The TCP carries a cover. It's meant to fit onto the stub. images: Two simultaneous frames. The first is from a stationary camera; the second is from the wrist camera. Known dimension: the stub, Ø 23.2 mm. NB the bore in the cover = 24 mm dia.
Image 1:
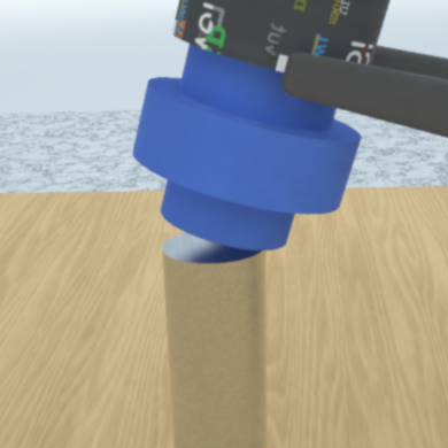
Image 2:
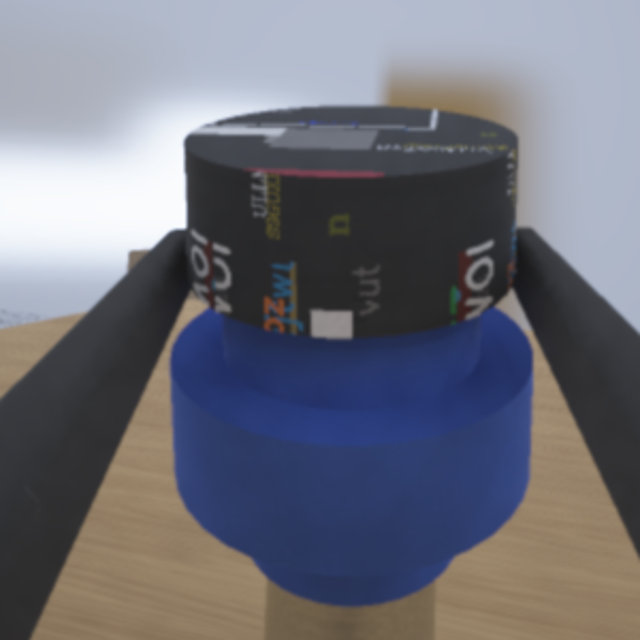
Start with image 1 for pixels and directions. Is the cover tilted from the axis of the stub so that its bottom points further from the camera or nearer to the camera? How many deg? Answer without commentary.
nearer, 2 degrees
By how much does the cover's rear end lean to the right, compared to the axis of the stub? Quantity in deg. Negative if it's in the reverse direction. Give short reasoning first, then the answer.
Bottom at (223, 226)
30 mm back along its center line: (259, 91)
If it were straight, that would be at (219, 87)
The difference has a component of 39.8 px to the right
At about 4.81 px/mm, that's 39.8 / 4.81 = 8.3 mm
Its rear end leans asin(8.3 / 30) = 16° that way, so its bottom points to the left
Answer: 16
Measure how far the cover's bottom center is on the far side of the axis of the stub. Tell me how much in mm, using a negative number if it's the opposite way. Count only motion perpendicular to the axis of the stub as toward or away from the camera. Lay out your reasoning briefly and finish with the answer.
Image 1: bottom at (223, 226), stub at (213, 245)
Image 2: bottom at (352, 525), stub at (352, 551)
Let g be the gap along the axis, d the offset away from image 1's camera, and s the offset to the right in image 1
s ≈ 2.3 mm
In image 1 it looks 4.2 mm out along the axis: 0.94 g + 0.33 d = 4.2
In image 2 it looks 0.0 mm across the axis (right is positive): 0.97 d - 0.24 s = 0.0
Solving: g = 4.3 mm, d = 0.6 mm
Answer: 0.6
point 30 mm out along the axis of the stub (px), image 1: (209, 109)
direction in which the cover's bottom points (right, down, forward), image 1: [-0.23, 0.89, 0.40]
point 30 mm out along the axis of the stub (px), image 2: (359, 327)
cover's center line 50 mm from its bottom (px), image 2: (351, 166)
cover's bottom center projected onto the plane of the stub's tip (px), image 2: (351, 558)
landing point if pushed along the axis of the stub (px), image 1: (223, 244)
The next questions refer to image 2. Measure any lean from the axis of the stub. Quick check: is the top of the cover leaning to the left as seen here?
Yes.
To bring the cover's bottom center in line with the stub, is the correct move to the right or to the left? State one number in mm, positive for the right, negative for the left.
0.0
